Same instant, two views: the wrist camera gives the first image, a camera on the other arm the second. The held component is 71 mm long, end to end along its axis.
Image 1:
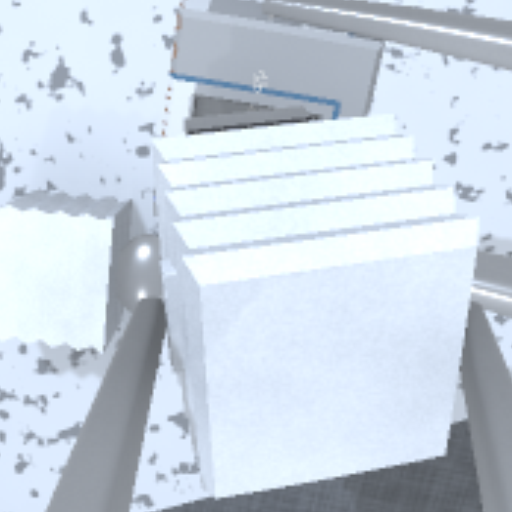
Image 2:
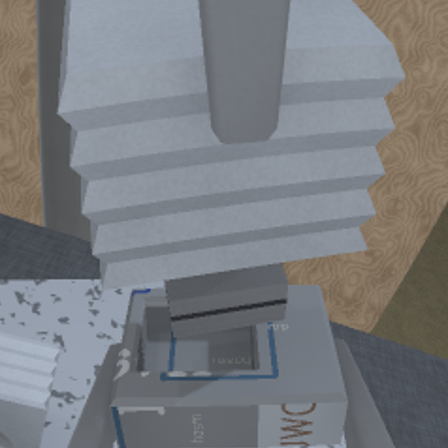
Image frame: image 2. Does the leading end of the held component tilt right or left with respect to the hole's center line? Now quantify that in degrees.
0.5° right
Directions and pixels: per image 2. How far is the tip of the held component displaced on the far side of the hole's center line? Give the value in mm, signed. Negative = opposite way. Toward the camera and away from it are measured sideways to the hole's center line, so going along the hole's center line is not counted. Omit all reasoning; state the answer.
1
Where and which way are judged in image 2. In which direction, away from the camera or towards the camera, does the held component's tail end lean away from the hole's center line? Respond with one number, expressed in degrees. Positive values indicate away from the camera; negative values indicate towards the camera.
-15.5
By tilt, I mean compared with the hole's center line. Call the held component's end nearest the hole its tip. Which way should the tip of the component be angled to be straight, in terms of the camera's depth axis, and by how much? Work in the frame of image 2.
Toward the camera, 15.5°
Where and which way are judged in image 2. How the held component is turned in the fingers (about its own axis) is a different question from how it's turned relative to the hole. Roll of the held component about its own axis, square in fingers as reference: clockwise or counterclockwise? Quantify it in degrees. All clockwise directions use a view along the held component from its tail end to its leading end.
0.4° clockwise
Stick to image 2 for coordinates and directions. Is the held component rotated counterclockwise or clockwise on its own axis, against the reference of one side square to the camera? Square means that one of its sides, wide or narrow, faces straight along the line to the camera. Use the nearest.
Counterclockwise
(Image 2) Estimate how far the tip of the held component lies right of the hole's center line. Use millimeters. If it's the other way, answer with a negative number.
6
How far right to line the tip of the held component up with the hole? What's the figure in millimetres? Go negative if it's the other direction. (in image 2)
-6
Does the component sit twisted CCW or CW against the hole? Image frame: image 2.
It sits twisted 10.0° CCW.
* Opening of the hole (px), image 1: (247, 163)
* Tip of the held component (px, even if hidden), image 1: (244, 162)
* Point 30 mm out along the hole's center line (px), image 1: (237, 230)
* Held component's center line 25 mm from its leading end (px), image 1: (270, 223)
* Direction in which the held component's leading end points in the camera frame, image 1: [-0.24, -0.53, 0.81]
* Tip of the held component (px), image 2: (219, 289)
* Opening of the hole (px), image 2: (195, 330)
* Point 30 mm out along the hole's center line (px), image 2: (189, 223)
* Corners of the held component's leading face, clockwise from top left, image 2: (163, 260), (257, 246), (280, 320), (176, 337)
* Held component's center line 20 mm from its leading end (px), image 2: (217, 228)
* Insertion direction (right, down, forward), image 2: [0.02, 0.81, 0.59]
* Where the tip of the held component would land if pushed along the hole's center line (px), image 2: (220, 327)
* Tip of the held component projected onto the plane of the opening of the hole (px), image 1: (248, 139)
